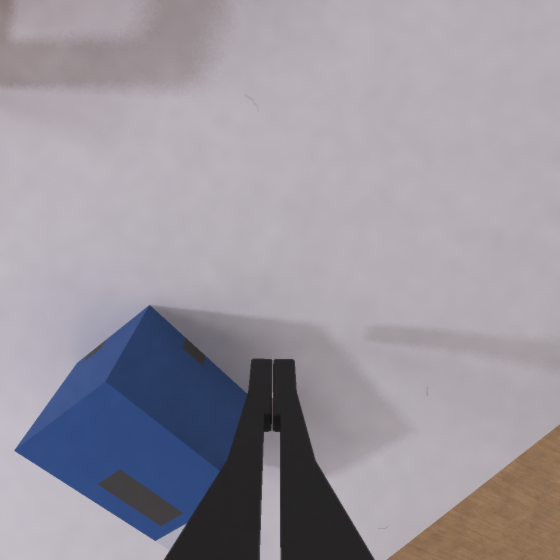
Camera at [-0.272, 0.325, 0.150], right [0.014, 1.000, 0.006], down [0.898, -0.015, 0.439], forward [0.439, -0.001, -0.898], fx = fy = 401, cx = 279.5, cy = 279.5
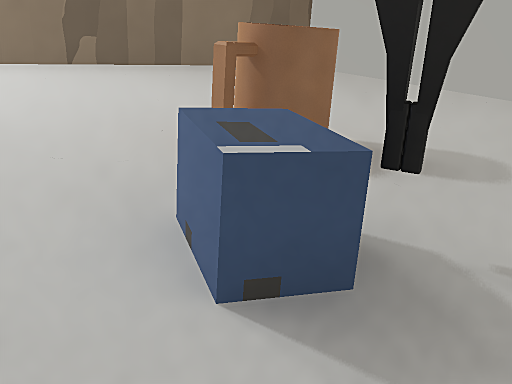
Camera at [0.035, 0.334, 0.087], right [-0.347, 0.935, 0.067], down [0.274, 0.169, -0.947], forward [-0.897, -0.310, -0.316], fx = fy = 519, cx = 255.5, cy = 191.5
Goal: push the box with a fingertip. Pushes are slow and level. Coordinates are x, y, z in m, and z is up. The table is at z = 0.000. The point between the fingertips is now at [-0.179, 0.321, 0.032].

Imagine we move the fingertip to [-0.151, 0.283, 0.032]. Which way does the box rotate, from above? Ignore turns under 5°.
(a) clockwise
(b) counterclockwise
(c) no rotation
c

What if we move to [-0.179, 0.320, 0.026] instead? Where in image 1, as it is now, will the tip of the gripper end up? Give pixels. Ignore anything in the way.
[269, 357]

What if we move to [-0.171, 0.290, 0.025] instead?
[192, 372]

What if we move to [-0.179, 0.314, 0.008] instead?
[254, 330]

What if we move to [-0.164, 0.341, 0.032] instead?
[324, 398]

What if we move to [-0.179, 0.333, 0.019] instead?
[301, 345]

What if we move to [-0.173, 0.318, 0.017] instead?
[265, 354]
